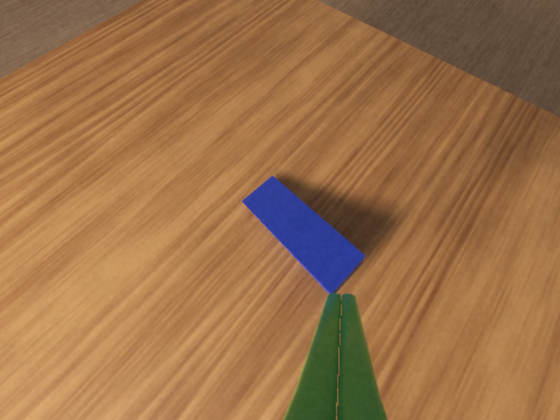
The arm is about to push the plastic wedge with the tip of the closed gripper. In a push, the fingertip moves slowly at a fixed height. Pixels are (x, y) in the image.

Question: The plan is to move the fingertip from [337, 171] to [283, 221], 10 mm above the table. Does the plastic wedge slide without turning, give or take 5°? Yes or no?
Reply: No
